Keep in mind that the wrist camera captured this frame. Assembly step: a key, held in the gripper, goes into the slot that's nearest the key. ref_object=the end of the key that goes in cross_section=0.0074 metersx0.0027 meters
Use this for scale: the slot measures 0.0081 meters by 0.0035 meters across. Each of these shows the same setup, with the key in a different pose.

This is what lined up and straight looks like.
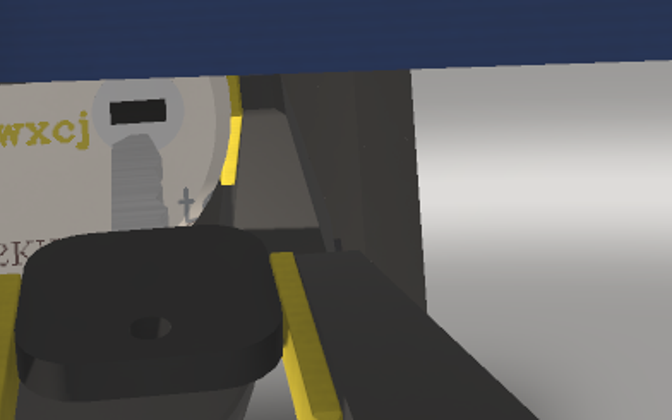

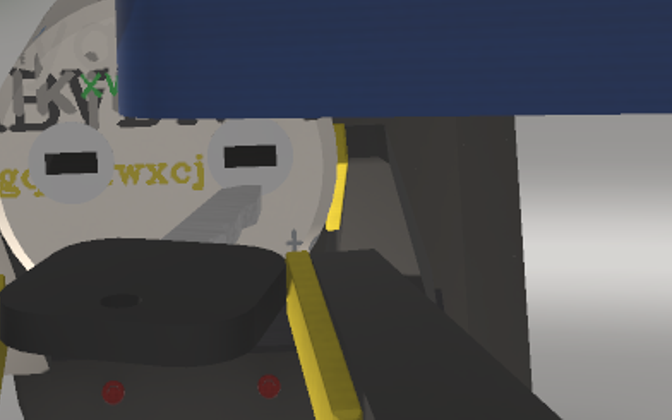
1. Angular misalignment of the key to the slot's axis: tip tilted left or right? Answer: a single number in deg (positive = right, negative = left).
16

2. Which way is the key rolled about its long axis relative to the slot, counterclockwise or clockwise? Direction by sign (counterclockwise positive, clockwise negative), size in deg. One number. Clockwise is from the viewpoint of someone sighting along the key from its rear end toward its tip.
0

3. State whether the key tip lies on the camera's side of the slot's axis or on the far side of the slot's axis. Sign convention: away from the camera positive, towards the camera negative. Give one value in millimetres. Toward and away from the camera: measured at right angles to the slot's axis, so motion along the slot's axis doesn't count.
-3
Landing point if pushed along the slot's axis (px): (249,135)

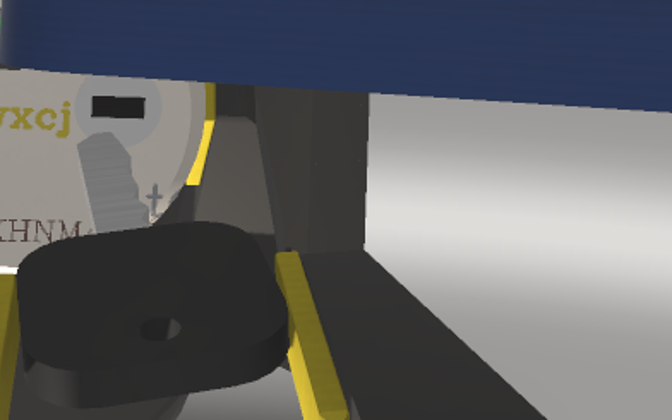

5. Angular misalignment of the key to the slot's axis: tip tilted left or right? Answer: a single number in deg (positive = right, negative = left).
-7

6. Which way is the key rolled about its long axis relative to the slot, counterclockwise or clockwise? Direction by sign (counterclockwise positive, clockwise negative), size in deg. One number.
6

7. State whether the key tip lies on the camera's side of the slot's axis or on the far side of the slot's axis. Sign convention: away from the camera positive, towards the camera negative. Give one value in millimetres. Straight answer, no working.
-3
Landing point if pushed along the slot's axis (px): (104,86)

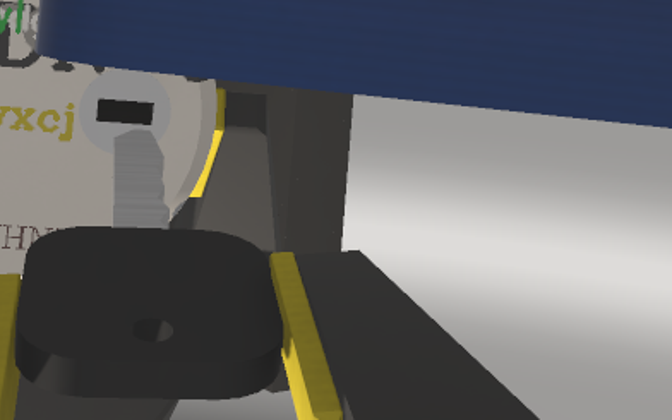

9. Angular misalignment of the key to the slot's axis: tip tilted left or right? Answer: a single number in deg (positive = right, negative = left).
0

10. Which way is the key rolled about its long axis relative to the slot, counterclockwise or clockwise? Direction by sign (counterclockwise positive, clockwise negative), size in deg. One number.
2

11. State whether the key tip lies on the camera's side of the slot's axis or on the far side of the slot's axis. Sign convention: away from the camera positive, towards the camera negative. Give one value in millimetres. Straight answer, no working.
-1
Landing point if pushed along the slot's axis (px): (139,105)

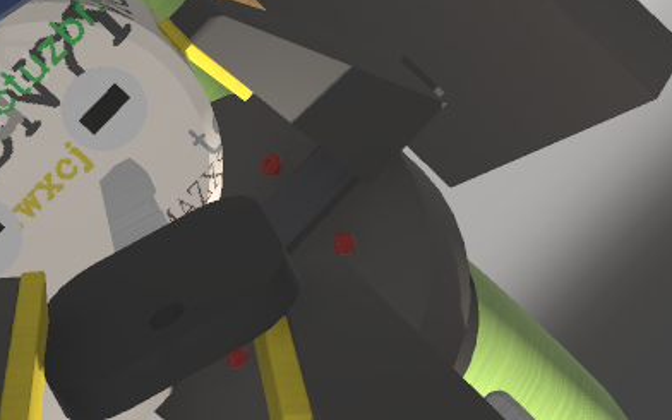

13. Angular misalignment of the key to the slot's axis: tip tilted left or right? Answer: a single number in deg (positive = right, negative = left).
-1

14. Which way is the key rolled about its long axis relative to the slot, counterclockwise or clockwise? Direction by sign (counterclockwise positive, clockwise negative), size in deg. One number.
-19

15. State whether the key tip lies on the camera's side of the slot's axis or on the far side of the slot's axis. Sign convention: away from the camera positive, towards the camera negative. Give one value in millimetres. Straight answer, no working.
2
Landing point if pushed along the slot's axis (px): (113,118)
